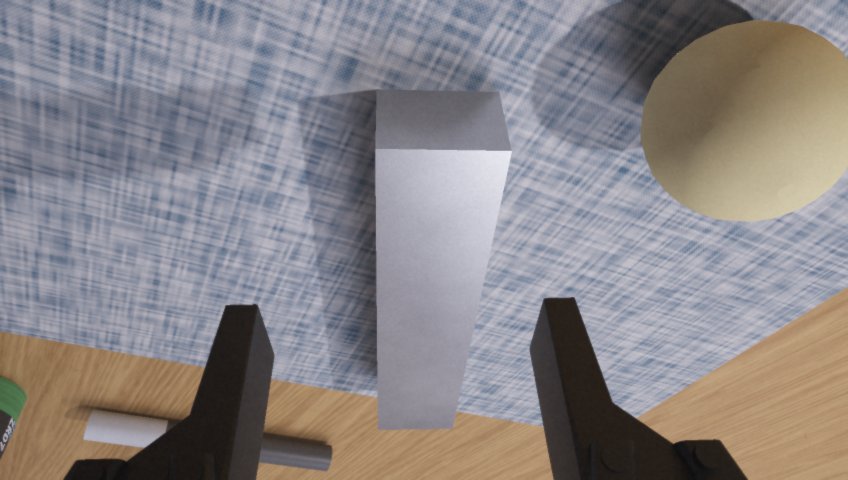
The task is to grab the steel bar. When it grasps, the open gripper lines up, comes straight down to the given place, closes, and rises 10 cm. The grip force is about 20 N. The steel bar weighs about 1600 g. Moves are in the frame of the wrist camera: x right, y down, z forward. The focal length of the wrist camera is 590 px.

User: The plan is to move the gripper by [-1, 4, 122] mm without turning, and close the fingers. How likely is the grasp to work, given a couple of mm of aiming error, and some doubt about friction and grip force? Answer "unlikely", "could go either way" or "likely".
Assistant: could go either way

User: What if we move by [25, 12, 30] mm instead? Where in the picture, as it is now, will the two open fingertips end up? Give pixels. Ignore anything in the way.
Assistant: [394, 361] and [609, 355]

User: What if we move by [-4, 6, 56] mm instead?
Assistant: [303, 322] and [488, 318]

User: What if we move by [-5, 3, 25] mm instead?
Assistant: [272, 328] and [496, 323]

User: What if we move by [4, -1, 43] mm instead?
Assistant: [321, 305] and [520, 301]
